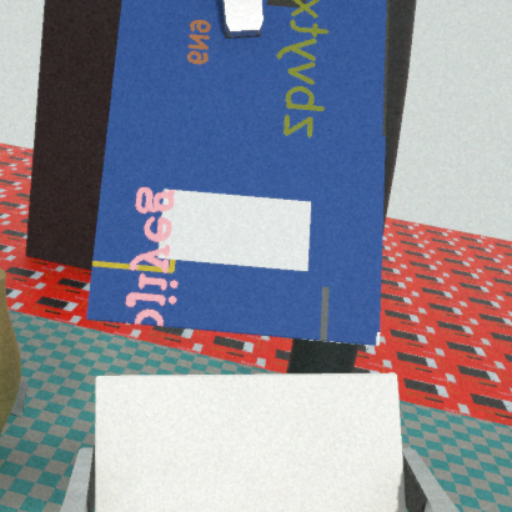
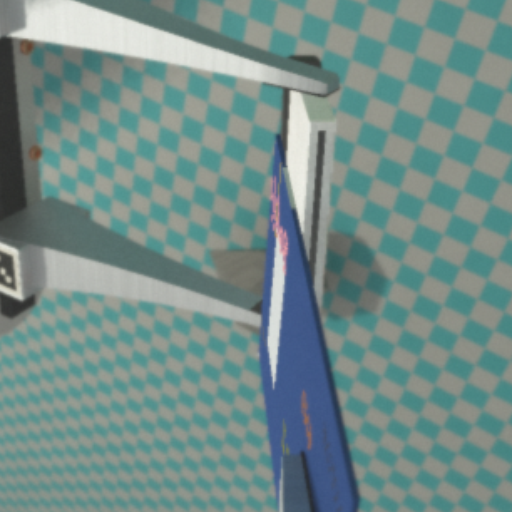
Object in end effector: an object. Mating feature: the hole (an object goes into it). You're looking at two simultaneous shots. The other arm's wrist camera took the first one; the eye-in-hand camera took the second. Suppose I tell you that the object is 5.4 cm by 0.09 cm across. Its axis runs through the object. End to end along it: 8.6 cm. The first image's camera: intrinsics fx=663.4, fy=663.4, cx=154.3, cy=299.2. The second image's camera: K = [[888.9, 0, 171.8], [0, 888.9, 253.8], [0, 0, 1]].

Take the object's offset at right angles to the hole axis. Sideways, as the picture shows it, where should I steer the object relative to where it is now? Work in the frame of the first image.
Further right
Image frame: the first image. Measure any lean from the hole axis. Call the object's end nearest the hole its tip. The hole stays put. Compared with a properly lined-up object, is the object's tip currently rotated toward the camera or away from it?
The tip is rotated 2° toward the camera.
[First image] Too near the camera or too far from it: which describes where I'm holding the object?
Too near the camera.
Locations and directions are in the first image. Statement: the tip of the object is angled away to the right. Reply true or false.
false
